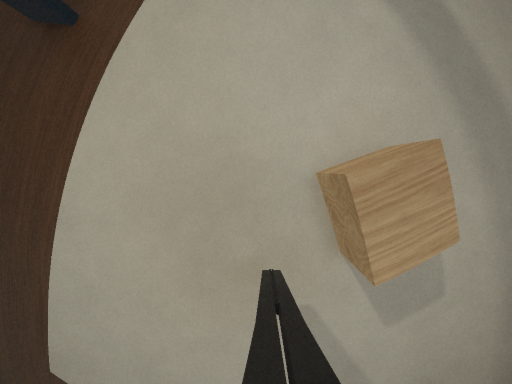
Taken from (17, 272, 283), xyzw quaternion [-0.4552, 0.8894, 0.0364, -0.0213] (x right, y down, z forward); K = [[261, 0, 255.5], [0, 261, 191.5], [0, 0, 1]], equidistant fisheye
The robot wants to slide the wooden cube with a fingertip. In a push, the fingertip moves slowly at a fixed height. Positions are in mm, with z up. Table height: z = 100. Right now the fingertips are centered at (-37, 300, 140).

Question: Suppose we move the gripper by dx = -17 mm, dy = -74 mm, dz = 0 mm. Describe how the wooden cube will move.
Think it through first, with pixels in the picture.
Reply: The push goes from (271, 273) to (384, 222).
In the picture, it goes mostly right.
The center of mass is at (386, 204). Projected to the push's height, it's at (392, 206).
The push's line passes below the center of mass.
Pushing right, below the center of mass, turns it counterclockwise.
Answer: It slides, and turns counterclockwise by about 10° (seen from above).

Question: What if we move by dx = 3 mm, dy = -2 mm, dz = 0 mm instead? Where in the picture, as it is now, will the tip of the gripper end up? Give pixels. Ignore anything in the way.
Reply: (270, 267)
